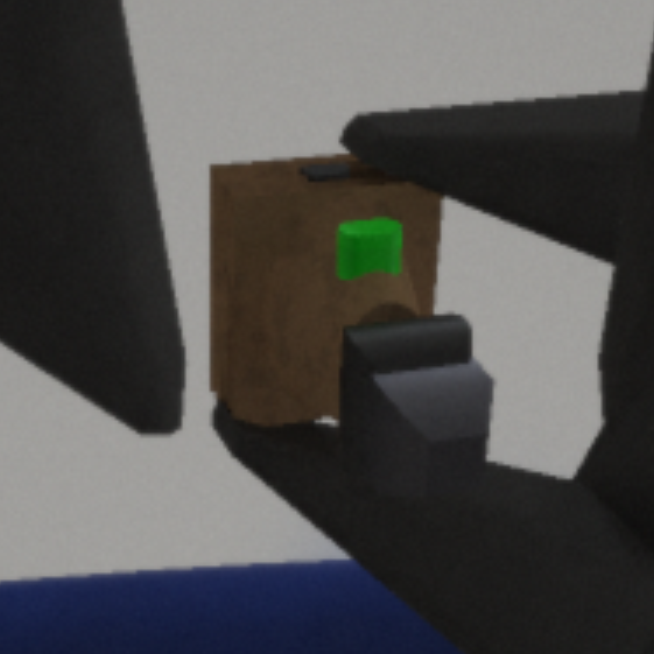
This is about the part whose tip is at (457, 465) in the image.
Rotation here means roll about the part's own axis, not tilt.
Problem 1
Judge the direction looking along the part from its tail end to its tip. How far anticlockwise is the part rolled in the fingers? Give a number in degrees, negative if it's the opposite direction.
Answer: -25
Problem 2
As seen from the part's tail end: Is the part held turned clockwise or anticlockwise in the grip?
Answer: Clockwise
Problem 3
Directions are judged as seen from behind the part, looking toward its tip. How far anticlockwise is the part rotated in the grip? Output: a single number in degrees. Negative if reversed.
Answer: -25
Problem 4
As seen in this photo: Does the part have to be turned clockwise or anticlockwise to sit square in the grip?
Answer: Clockwise
